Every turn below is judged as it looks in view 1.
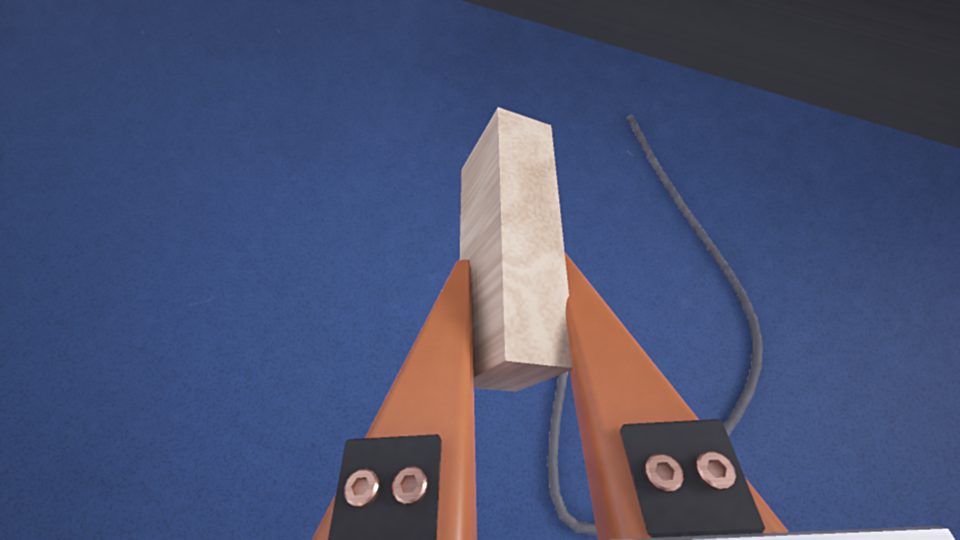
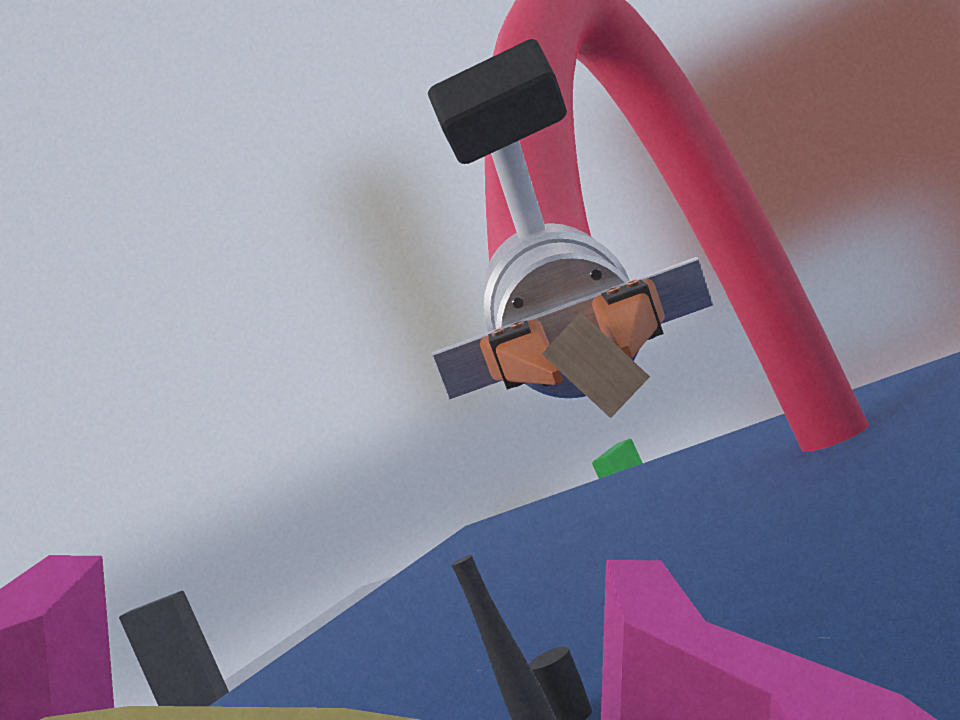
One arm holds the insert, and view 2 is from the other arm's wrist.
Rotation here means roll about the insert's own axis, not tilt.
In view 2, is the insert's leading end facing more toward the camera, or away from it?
toward

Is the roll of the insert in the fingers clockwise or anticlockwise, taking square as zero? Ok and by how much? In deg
clockwise, 27°
